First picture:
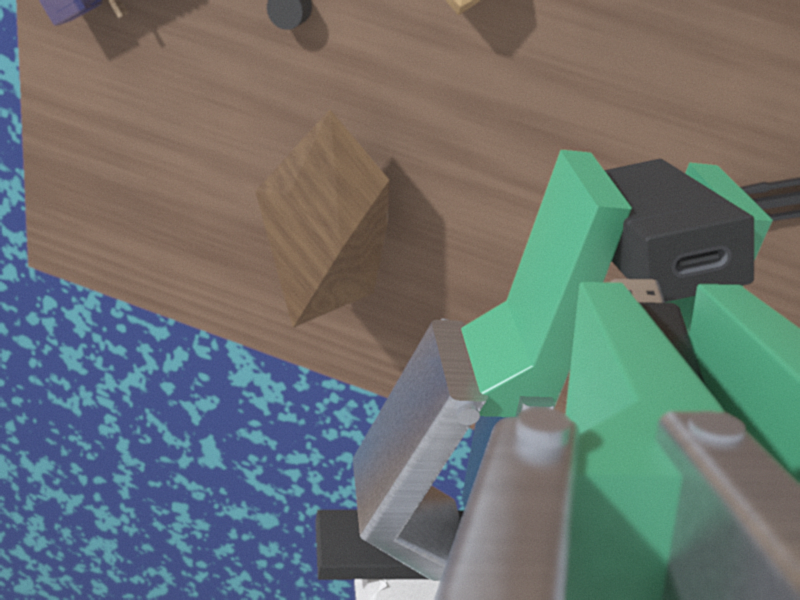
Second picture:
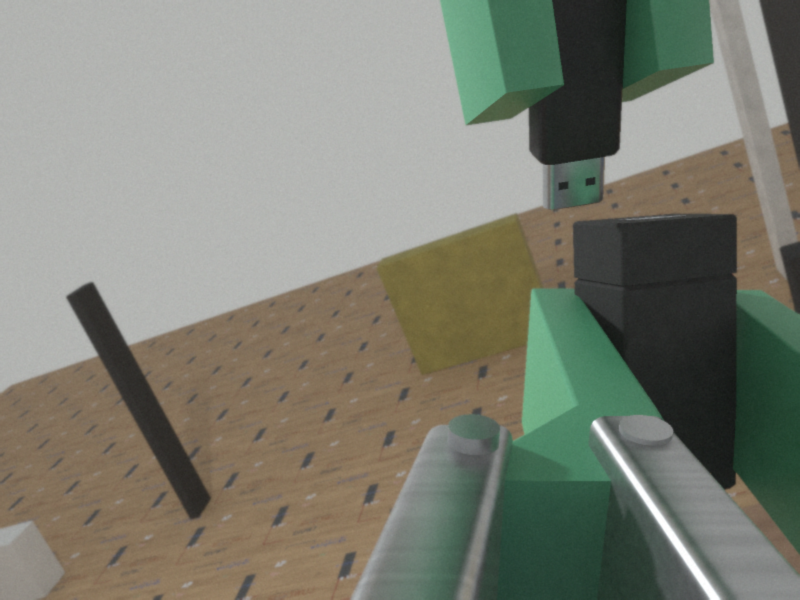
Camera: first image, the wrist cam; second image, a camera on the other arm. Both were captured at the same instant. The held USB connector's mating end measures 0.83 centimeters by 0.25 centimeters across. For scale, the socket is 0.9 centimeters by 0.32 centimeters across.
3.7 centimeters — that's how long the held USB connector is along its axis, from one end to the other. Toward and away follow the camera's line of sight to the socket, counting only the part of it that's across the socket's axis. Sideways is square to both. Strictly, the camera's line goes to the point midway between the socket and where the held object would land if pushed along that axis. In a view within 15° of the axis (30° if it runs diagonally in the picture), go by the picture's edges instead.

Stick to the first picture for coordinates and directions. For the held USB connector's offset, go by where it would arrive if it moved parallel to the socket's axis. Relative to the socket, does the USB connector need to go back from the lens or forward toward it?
Back from the lens, 7.6 mm.

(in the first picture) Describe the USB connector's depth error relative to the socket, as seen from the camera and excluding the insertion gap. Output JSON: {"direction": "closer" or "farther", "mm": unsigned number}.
{"direction": "closer", "mm": 7.6}

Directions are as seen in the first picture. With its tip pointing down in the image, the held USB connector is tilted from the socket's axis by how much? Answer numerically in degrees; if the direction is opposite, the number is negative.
-19

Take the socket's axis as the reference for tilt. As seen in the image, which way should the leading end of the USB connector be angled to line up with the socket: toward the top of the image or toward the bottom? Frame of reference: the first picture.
bottom

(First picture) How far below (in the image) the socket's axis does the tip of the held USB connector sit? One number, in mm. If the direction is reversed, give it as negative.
+10.1

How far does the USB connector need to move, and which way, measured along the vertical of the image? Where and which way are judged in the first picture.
10.1 mm toward the top

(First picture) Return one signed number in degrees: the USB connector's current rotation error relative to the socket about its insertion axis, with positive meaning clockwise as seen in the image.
11

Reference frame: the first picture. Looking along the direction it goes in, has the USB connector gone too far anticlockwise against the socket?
No
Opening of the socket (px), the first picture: (701, 261)
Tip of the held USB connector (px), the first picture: (633, 283)
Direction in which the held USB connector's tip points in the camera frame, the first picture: [0.02, -0.71, 0.70]
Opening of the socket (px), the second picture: (652, 217)
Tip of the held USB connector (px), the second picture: (573, 203)
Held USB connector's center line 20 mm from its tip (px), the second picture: (575, 49)
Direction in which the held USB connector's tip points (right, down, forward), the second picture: [0.10, 0.86, 0.49]
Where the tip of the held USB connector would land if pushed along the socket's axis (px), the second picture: (573, 224)
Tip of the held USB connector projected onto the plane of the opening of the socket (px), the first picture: (627, 277)

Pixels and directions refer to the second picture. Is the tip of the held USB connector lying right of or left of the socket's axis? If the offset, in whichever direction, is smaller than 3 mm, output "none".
Left

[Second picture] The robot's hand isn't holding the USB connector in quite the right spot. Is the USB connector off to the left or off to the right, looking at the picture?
It's off to the left.

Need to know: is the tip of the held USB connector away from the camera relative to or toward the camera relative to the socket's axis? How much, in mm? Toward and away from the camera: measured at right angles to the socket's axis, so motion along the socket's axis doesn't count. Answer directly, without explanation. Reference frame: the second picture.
Toward, 7.2 mm

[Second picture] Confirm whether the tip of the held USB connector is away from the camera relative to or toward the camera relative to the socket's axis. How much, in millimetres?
Toward, 7.2 mm
